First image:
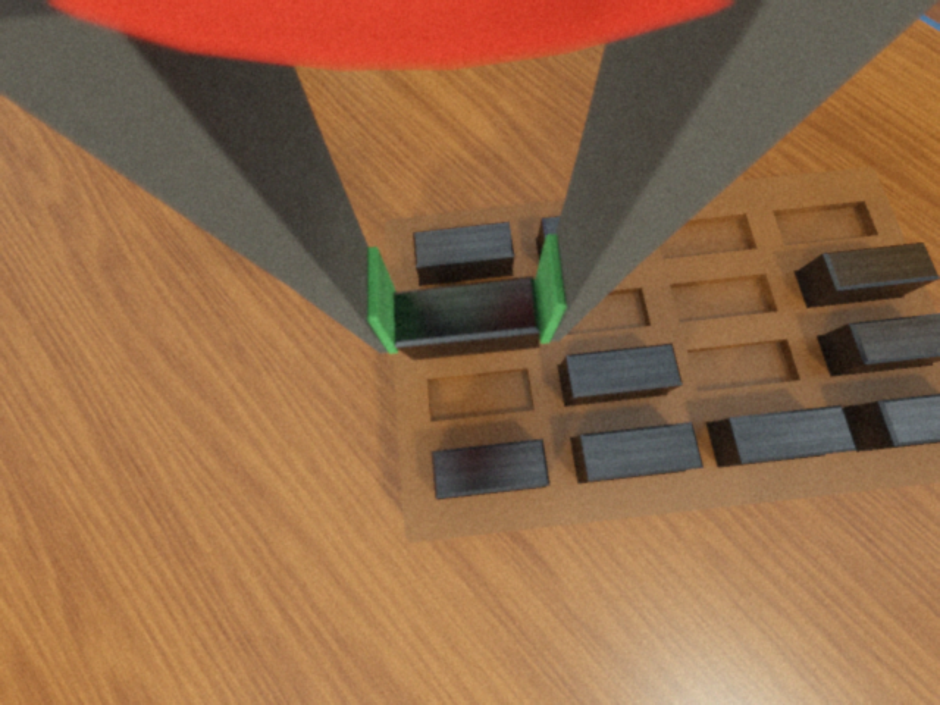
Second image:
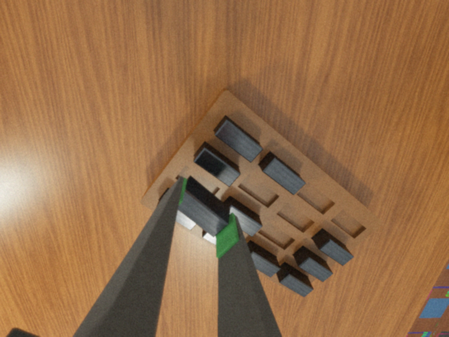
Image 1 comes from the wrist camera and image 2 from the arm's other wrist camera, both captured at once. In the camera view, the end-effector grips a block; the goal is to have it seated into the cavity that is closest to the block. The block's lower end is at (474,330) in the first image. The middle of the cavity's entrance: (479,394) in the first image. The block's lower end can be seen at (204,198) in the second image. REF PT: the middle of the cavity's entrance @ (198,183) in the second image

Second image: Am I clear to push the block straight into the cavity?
No. Tilt the block's rear end 8 deg right, pivoting on its leading end. Roll it 3 deg counterclockwise, as seen from its rear end. Move the block 6 mm left and 10 mm to the far side. Then push it straight in.

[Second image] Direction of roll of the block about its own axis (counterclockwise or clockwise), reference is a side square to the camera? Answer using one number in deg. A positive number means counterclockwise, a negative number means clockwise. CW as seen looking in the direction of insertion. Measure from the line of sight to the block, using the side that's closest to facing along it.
-23
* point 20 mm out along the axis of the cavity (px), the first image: (480,382)
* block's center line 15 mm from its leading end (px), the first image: (466,316)
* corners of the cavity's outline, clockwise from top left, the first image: (426,379), (527,367), (534,410), (430,422)
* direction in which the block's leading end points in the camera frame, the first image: [0.15, 0.21, 0.97]
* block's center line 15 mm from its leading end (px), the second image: (200,209)
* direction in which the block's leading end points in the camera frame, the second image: [0.09, -0.34, 0.93]
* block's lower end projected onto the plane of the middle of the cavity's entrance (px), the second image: (205,174)
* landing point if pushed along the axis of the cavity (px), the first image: (475,365)
